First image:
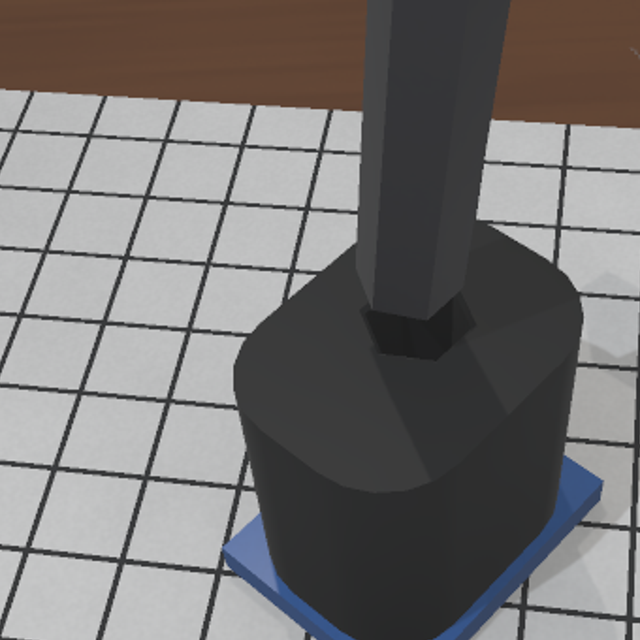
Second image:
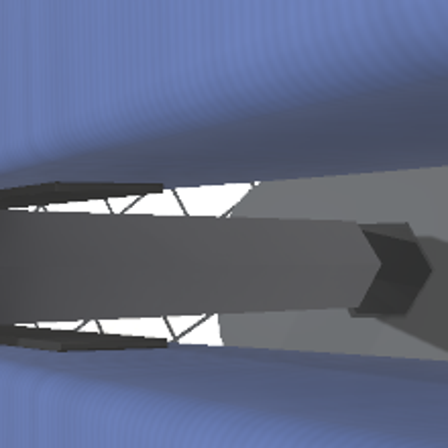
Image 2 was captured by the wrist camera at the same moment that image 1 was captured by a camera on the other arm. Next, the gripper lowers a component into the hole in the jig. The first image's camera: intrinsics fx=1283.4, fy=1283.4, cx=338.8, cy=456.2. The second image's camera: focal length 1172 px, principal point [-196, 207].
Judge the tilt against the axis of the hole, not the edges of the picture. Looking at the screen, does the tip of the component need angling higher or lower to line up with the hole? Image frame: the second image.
Lower

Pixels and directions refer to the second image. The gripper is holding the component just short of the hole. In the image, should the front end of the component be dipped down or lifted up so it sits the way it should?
down

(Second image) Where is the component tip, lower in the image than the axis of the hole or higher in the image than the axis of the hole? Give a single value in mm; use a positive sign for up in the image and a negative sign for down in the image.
0

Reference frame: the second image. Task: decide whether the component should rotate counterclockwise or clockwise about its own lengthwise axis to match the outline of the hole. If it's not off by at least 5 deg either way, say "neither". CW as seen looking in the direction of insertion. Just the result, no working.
neither

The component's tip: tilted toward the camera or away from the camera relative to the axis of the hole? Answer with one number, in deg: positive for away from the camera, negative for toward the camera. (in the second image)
1

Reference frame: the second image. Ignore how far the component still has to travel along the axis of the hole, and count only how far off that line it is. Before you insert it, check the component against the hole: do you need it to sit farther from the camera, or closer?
Closer

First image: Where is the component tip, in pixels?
[408, 279]

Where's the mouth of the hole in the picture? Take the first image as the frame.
[417, 317]

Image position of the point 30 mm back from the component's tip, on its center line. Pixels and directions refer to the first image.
[434, 36]

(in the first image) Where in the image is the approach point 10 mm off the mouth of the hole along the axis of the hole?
[416, 249]

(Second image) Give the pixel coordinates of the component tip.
[335, 264]

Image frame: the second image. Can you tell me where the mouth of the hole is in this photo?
[379, 270]

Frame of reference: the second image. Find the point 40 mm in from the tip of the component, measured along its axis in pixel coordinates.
[85, 266]

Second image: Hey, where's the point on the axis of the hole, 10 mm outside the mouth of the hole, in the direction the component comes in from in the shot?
[329, 260]

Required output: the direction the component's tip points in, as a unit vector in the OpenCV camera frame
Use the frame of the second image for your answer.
[0.81, 0.02, 0.59]

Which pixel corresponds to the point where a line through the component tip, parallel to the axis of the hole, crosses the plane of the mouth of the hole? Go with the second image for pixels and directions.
[368, 270]

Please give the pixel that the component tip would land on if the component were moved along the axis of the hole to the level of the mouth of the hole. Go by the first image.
[410, 325]
